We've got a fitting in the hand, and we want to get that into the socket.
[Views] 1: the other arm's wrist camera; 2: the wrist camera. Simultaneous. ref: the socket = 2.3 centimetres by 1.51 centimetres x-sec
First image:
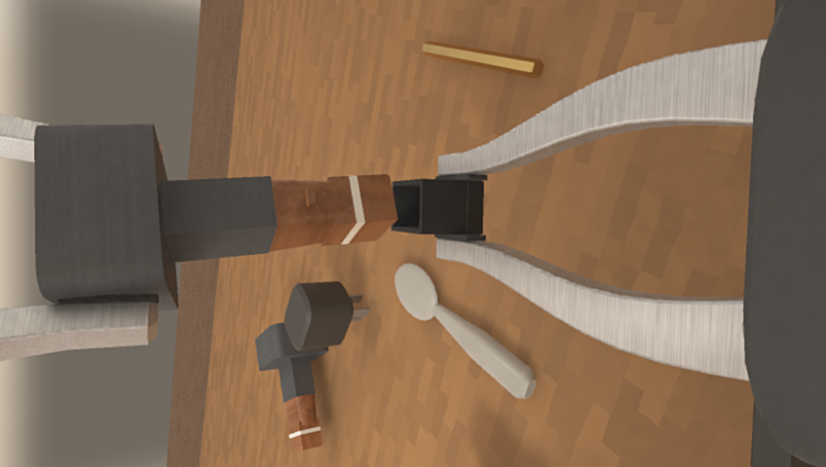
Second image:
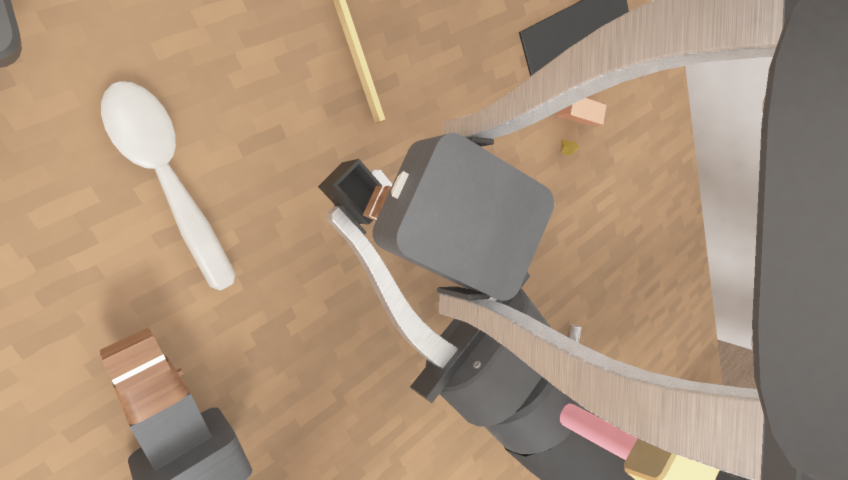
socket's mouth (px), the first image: (405,206)
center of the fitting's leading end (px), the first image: (383,209)
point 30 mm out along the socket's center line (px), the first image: (321,204)
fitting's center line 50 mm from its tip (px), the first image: (217,221)
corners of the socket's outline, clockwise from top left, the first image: (393,185), (420,183), (419,229), (392,226)
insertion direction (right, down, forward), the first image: [0.91, -0.01, 0.42]
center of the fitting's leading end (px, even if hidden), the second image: (389,210)
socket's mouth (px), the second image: (364,191)
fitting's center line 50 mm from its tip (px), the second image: (433,215)
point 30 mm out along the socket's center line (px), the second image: (390,190)
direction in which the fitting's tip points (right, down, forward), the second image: [-0.39, -0.08, 0.92]
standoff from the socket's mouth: 12.9 mm
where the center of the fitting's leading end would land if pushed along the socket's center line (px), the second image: (378,210)
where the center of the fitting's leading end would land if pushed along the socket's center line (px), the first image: (420,209)
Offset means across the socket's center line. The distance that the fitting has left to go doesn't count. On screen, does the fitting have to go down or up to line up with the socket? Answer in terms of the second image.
Up
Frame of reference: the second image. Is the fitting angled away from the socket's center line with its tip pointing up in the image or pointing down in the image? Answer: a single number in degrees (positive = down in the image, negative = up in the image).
-1
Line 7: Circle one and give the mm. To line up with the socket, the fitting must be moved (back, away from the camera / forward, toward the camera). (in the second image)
Forward, toward the camera, 7.3 mm
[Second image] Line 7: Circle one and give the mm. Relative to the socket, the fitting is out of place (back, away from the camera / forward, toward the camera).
Back, away from the camera, 7.3 mm
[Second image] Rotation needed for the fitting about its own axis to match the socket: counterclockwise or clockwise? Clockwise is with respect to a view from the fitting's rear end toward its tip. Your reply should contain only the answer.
clockwise
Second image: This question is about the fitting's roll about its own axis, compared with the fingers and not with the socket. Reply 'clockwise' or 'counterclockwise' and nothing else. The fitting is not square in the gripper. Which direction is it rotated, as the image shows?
clockwise
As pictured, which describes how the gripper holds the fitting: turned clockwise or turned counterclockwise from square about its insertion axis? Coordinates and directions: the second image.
It's held turned clockwise from square.
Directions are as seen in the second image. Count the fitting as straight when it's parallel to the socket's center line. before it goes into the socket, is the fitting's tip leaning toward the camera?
no
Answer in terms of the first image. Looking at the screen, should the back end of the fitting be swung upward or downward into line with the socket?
upward
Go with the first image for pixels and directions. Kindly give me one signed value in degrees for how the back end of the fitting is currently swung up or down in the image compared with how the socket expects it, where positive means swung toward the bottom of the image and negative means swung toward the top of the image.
+5°
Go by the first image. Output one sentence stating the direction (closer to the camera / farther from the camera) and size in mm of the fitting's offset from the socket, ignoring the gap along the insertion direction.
The fitting is 11.7 mm closer to the camera.
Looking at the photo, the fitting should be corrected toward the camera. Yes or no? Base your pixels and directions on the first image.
No
